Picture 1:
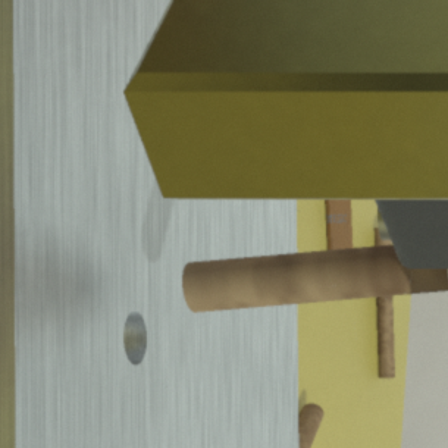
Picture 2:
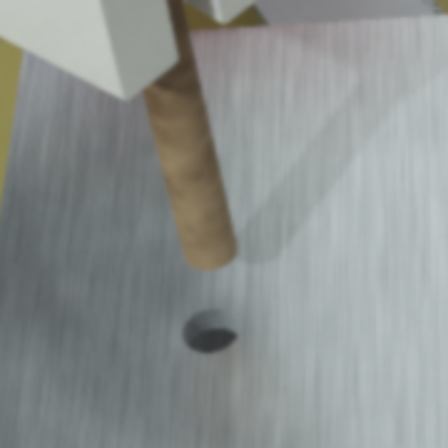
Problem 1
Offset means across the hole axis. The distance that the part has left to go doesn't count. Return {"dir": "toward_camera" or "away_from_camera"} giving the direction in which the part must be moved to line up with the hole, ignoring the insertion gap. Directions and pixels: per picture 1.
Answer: {"dir": "toward_camera"}
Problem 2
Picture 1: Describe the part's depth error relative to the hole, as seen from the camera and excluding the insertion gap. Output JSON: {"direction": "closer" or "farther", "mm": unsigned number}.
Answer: {"direction": "farther", "mm": 1.2}
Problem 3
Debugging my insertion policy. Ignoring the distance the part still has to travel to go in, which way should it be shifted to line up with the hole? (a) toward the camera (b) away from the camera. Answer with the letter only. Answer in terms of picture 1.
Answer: a
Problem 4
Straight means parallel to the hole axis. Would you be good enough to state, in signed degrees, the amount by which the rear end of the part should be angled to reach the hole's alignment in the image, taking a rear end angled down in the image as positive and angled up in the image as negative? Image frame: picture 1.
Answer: +4°
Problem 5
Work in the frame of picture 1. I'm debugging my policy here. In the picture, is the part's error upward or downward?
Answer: Upward
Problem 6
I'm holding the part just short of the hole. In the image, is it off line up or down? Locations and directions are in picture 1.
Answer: up
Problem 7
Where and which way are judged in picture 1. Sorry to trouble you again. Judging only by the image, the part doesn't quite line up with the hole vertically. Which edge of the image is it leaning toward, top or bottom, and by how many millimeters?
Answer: Top, 6.4 mm
